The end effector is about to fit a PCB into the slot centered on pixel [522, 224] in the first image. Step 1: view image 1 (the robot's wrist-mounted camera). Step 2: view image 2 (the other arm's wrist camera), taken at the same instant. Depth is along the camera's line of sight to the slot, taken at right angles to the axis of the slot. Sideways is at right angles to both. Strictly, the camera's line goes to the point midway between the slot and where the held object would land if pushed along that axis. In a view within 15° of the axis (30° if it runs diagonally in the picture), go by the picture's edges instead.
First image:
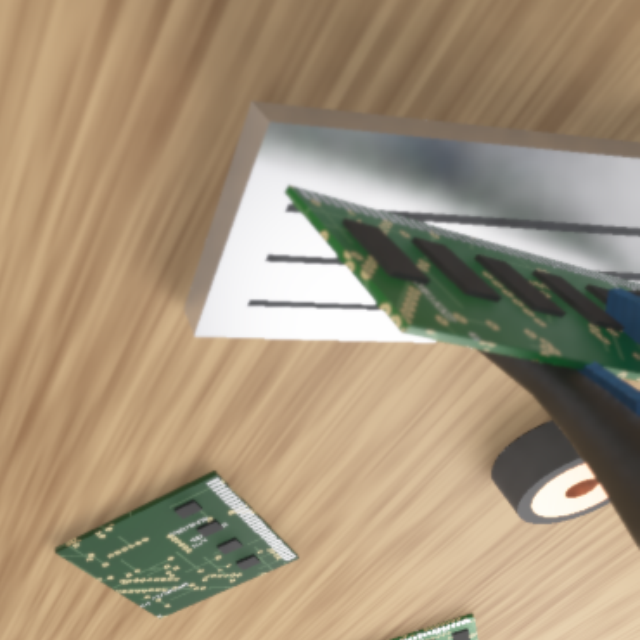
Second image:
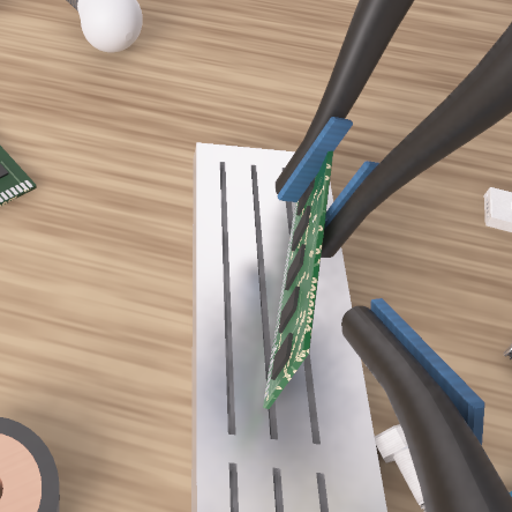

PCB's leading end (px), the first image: [499, 247]
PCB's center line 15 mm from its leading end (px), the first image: [560, 298]
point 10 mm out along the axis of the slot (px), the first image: [560, 254]
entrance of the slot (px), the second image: [298, 284]
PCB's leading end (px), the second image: [288, 261]
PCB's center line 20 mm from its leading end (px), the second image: [309, 221]
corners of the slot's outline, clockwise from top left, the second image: [282, 172], [287, 172], [319, 436], [311, 435]
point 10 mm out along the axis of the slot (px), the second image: [308, 265]
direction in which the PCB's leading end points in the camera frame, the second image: [-0.04, 0.59, 0.81]
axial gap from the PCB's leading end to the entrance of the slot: 3.6 mm
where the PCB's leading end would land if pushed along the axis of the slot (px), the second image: [285, 267]
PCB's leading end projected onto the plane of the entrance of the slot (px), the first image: [487, 236]
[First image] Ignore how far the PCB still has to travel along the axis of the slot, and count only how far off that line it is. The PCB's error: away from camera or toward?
Toward the camera.
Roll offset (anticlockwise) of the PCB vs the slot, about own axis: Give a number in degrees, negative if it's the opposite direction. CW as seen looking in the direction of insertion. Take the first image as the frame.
-11.6
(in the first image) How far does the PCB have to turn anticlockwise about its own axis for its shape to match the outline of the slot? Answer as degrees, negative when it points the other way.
11.6
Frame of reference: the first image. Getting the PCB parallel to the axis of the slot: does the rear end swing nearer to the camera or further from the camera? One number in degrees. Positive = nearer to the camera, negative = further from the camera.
1.3
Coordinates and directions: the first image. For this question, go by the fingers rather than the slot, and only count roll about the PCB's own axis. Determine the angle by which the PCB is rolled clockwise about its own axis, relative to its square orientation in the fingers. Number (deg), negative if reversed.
29.2
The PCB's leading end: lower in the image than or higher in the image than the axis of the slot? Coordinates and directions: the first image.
lower
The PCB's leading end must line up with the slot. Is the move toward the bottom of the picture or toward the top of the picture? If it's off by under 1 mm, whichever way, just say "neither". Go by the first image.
up
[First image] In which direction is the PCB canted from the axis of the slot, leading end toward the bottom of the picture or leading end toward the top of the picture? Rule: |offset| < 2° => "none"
none
